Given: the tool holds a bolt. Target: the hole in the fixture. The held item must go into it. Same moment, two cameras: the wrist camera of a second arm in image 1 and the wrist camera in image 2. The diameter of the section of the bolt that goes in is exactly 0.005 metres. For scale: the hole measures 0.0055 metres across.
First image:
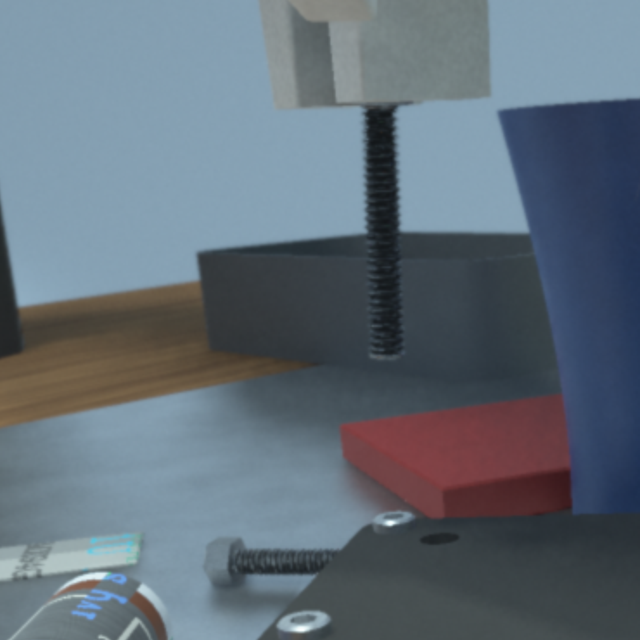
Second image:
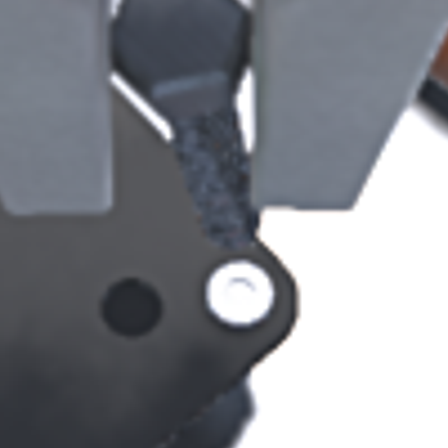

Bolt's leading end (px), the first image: (387, 355)
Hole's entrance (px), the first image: (439, 538)
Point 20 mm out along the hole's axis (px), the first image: (426, 394)
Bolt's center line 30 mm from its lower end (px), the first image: (379, 125)
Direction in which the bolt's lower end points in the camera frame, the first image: [-0.02, 0.93, 0.35]
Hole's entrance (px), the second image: (131, 307)
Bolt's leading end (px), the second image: (233, 220)
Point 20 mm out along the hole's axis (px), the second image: (125, 239)
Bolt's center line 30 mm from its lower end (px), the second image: (190, 74)
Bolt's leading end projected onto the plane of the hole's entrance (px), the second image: (226, 306)
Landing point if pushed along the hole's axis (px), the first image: (404, 528)
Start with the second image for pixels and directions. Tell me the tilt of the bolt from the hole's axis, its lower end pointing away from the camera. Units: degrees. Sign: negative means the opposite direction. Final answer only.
0
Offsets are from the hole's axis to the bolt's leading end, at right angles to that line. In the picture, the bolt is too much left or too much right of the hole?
Too much right
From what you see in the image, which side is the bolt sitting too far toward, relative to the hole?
The right
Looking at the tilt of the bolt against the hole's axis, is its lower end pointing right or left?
Right
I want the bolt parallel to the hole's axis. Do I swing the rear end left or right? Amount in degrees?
Right, 6 deg
